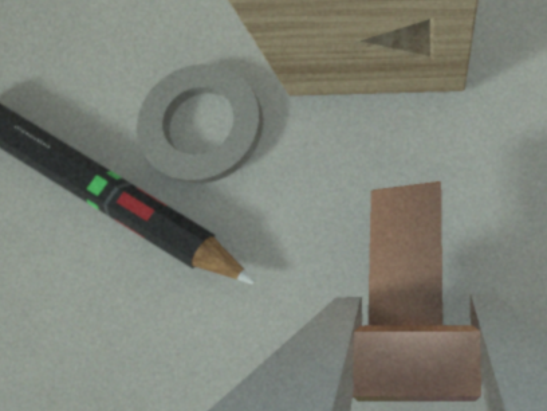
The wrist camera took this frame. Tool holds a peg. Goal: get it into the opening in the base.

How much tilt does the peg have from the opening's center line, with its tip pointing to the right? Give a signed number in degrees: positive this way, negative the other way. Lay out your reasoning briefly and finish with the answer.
Tip at x=416, y=189
30 mm back along its center line: x=416, y=336
If it were straight, that would be at x=419, y=336
The difference has a component of 3.2 px to the left
At about 5.0 px/mm, that's 3.2 / 5.0 = 0.6 mm
Its rear end leans asin(0.6 / 30) = 1° that way, so its tip points to the right
So: 1
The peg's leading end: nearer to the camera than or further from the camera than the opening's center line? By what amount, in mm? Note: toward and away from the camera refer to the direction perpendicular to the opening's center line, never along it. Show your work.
Tip at x=416, y=189, opening at x=406, y=42
Gap along the axis ≈ 29.6 mm
Pushed straight in, it lands at x=413, y=61
Its miss has a component of 19.8 px further from the camera
Scale that way ≈ 1.97 px/mm
Offset = 19.8 / 1.97 = 10.1 mm
So: Further, 10.1 mm
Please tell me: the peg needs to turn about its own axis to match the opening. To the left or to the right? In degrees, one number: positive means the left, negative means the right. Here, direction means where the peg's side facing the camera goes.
1
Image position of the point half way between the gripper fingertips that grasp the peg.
x=416, y=306
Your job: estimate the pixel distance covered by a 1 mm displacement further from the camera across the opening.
2.1
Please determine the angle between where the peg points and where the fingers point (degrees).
63°
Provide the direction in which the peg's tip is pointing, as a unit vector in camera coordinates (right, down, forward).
[0.00, -0.96, 0.28]
